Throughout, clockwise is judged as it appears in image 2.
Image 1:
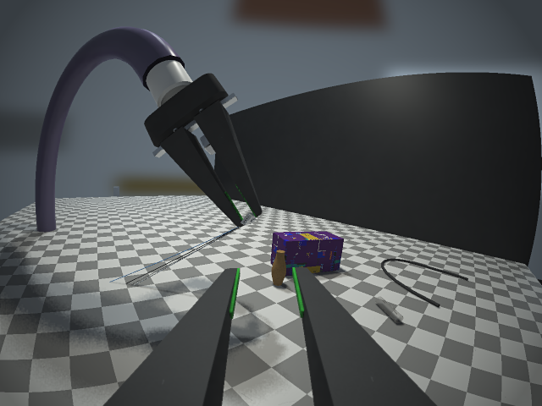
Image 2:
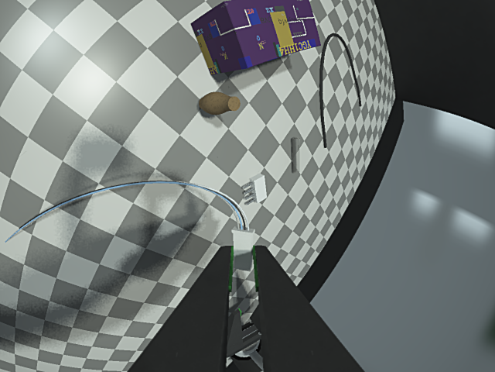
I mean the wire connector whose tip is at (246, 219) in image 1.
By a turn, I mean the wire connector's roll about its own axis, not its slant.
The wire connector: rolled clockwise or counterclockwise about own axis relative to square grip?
clockwise
